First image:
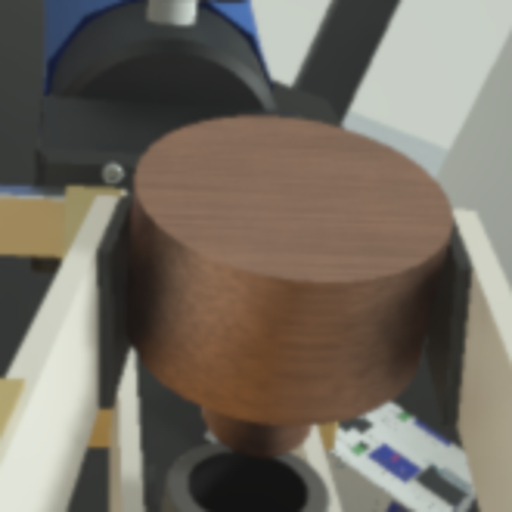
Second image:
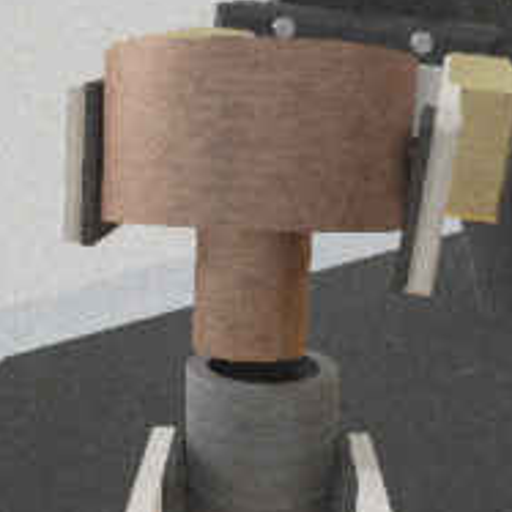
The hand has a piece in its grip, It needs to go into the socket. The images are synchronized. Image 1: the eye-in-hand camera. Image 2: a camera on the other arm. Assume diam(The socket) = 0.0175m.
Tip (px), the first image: x=257, y=420
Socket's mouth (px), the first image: x=248, y=486
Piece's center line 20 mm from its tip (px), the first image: x=274, y=311
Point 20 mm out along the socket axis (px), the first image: x=263, y=364
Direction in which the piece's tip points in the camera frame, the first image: [-0.11, 0.87, 0.48]
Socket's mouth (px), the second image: x=263, y=365
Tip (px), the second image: x=249, y=351
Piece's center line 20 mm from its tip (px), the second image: x=255, y=210
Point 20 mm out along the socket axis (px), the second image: x=268, y=236
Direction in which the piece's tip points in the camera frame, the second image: [-0.03, 0.98, 0.20]
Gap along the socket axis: 5.1 mm
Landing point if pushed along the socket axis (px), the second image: x=248, y=384
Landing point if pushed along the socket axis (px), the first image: x=253, y=448

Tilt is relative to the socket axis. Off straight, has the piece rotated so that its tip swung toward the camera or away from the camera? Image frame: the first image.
Away from the camera

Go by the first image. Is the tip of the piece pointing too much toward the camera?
No

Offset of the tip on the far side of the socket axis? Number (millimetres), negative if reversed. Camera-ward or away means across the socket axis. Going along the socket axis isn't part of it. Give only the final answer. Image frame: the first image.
+9.5

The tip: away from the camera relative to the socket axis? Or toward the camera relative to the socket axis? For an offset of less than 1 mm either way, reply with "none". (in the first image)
Away
